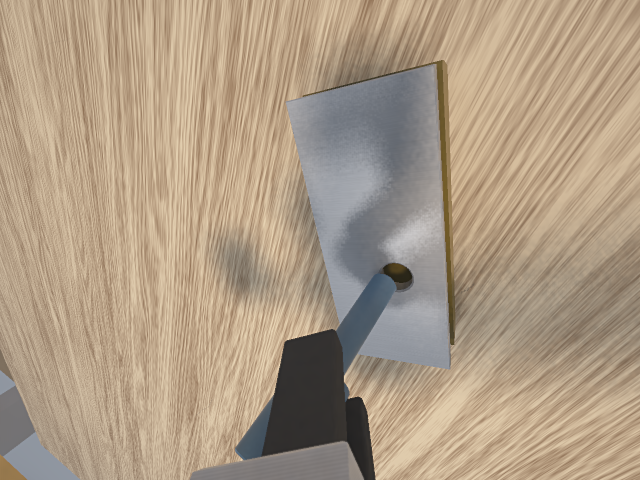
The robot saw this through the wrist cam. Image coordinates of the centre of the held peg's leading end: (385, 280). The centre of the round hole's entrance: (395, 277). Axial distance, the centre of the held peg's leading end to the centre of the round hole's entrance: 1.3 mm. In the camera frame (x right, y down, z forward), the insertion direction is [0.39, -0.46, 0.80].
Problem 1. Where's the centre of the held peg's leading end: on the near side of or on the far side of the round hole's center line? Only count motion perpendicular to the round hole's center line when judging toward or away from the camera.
far side
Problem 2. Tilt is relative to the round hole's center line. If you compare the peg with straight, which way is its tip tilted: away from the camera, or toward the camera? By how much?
Toward the camera, 17 degrees
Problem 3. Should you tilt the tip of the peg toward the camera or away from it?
away
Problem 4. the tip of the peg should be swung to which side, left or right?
left
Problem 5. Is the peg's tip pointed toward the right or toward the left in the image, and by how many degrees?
Toward the right, 10°
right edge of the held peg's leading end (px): (394, 285)
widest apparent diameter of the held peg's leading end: 19 px
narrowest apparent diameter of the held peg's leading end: 10 px
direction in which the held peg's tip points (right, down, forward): [0.56, -0.62, 0.55]
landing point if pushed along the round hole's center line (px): (386, 278)
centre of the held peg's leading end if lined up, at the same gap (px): (395, 279)
